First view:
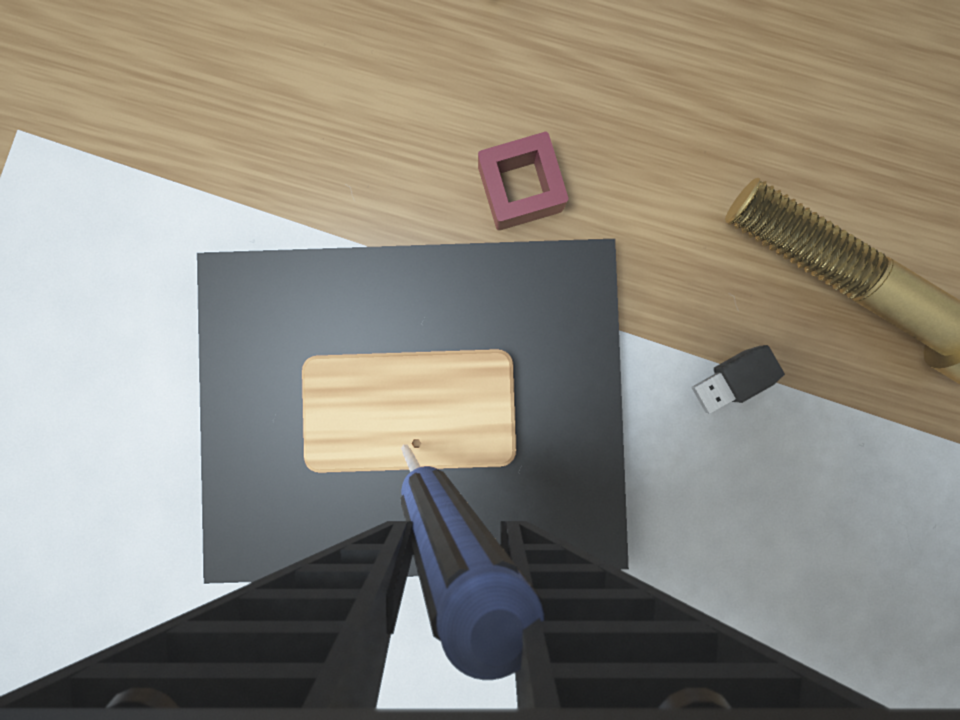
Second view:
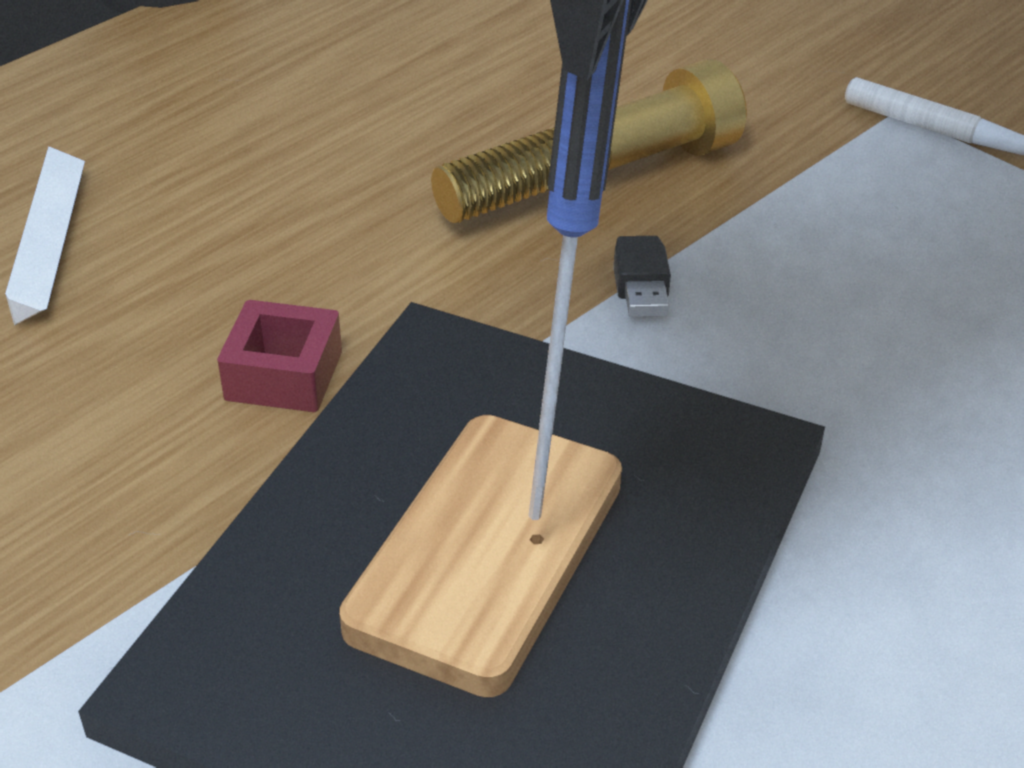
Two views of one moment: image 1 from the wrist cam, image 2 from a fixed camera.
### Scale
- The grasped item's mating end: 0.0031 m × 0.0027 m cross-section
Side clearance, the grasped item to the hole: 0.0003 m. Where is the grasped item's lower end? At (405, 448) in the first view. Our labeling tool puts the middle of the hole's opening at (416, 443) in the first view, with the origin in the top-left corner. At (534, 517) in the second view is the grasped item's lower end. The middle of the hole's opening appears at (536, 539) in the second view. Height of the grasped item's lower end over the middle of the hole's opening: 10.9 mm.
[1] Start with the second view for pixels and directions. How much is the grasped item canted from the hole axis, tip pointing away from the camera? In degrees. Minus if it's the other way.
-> -9
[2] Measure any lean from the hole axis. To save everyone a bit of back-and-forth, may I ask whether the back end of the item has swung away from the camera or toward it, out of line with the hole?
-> Away
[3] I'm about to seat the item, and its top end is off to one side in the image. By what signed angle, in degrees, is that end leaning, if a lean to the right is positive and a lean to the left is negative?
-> 4°
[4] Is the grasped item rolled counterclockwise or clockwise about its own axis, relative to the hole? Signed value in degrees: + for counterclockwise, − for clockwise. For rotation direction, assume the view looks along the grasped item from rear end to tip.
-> -2
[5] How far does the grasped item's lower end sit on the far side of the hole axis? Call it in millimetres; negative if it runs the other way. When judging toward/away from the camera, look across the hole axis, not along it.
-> -2.7
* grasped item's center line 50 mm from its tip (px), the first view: (416, 470)
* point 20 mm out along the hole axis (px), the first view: (410, 449)
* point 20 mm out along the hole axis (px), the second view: (538, 482)
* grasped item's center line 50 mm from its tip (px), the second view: (557, 338)
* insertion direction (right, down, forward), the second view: [-0.01, 0.74, 0.67]
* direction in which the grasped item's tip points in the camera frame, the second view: [-0.09, 0.84, 0.54]
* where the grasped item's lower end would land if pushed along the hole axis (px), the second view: (533, 547)
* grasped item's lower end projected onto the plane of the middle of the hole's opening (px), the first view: (409, 444)
